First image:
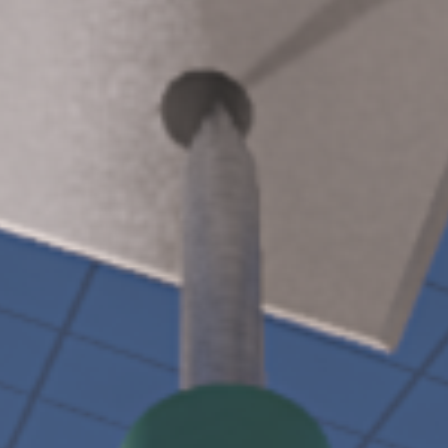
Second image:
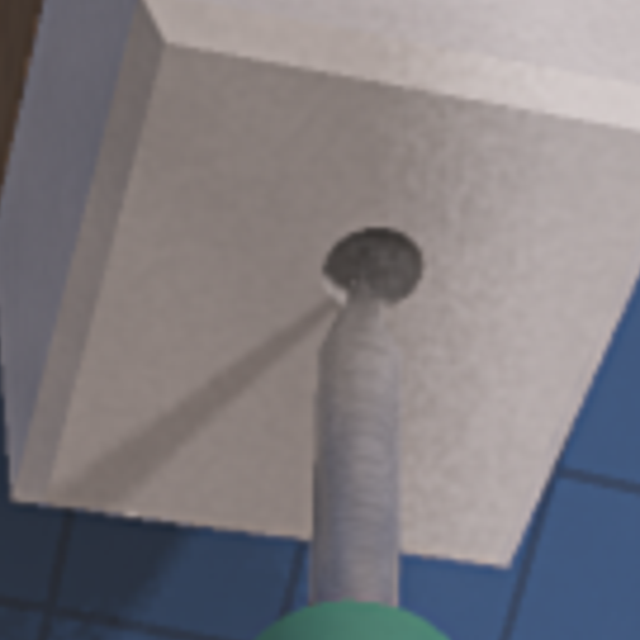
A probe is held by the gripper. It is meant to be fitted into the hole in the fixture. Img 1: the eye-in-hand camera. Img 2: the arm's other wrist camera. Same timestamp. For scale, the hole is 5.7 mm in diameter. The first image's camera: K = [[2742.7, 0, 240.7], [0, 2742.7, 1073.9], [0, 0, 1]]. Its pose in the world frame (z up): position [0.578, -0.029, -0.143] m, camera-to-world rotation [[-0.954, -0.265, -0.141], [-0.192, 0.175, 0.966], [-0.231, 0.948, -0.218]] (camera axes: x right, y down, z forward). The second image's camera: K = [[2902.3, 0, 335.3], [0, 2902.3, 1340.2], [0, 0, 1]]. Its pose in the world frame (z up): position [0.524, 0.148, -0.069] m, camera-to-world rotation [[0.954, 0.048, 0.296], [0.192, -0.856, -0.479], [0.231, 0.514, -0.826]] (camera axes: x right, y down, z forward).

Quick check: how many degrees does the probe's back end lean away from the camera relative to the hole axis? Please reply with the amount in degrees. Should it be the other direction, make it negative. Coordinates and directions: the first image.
2
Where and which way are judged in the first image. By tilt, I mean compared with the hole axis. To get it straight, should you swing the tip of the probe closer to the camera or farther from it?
farther
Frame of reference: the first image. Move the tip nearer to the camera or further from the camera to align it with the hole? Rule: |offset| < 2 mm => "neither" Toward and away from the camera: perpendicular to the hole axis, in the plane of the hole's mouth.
neither
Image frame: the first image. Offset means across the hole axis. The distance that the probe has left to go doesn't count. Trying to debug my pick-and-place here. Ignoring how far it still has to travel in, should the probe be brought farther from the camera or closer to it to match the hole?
Farther
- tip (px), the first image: (217, 105)
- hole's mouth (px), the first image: (206, 112)
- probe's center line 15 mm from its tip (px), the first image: (220, 260)
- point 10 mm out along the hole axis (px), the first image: (185, 203)
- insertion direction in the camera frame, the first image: [0.11, -0.75, 0.65]
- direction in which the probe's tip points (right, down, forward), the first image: [-0.02, -0.80, 0.60]
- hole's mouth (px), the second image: (373, 270)
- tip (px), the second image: (360, 282)
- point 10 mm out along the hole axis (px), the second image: (394, 393)
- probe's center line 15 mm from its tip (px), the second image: (357, 456)
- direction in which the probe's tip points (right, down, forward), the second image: [0.02, -0.83, 0.56]
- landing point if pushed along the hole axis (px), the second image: (360, 280)
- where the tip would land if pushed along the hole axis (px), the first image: (218, 103)
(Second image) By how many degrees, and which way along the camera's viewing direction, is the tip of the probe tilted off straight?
5° away from the camera
